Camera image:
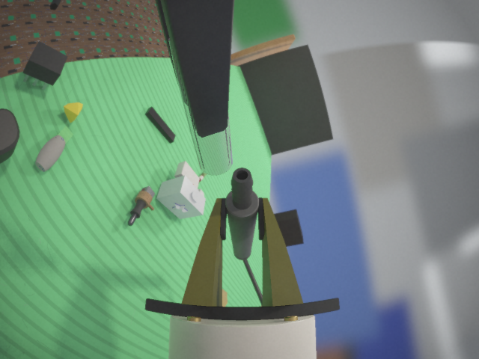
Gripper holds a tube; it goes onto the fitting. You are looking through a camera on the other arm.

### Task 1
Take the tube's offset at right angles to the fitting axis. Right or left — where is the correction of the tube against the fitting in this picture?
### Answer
Right

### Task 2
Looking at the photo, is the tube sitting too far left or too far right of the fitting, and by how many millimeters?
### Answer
Too far left, 9.4 mm

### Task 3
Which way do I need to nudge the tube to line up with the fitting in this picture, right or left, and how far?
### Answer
Right, 9.4 mm
